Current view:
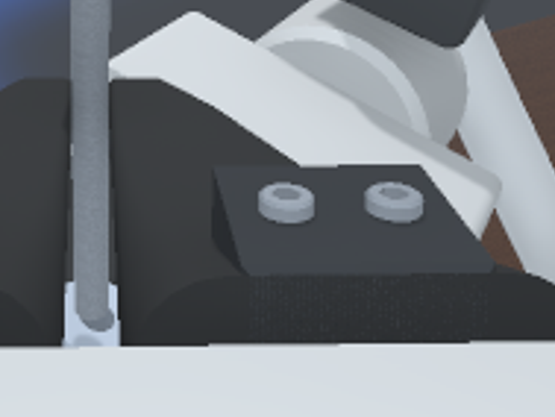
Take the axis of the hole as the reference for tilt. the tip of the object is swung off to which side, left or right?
right
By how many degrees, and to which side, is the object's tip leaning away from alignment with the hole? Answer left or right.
13.5 degrees, right
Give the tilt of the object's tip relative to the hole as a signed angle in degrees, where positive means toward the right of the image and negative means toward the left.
+13.5°
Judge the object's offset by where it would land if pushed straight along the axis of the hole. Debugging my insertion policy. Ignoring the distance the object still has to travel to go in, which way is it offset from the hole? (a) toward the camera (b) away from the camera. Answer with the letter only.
a
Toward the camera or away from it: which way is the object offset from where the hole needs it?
Toward
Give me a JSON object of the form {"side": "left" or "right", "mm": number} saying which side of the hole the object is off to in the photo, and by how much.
{"side": "left", "mm": 1}
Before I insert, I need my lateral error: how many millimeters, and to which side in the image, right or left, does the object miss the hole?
1 mm, left
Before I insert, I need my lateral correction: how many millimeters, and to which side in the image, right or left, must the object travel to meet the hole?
1 mm, right
